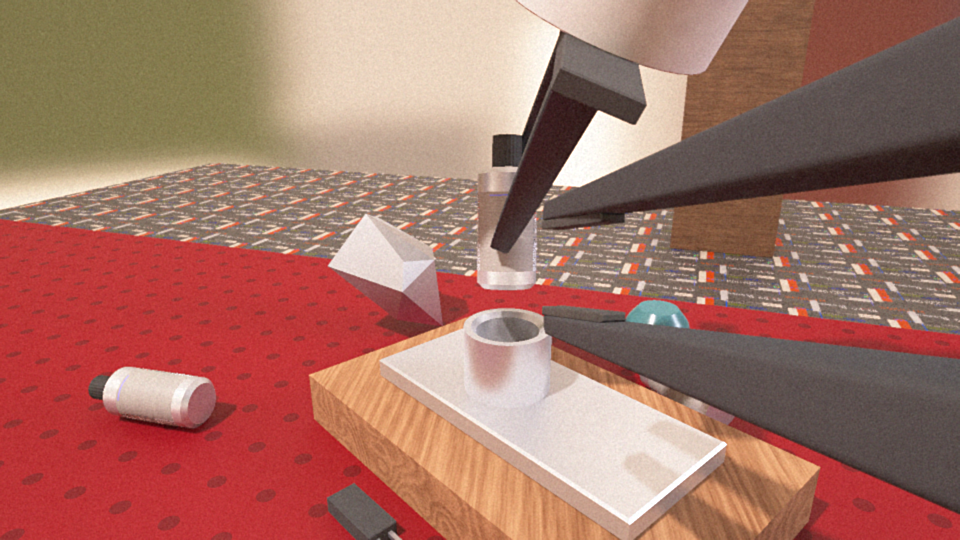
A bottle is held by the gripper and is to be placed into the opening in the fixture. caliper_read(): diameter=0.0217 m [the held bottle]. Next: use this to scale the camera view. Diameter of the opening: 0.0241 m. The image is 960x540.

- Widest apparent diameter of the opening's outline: 64 px
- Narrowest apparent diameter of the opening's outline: 27 px
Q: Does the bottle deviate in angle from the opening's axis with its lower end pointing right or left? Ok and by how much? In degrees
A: 0 degrees
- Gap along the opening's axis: 15 mm
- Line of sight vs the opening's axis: 65 degrees
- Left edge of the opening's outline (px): (475, 325)
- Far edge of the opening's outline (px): (507, 312)
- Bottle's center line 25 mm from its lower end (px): (506, 219)
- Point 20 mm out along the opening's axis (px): (507, 276)
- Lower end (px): (506, 287)
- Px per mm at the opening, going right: 2.6
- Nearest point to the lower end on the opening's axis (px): (507, 288)
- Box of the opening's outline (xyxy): [475, 312, 539, 339]
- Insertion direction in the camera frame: [0.01, 0.94, 0.33]
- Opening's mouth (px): (507, 325)
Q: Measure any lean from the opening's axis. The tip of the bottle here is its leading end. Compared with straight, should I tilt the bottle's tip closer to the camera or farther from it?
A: Farther from the camera.
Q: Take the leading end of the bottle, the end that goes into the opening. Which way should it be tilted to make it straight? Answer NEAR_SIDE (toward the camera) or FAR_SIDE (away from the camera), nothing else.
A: FAR_SIDE
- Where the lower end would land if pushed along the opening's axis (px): (506, 324)
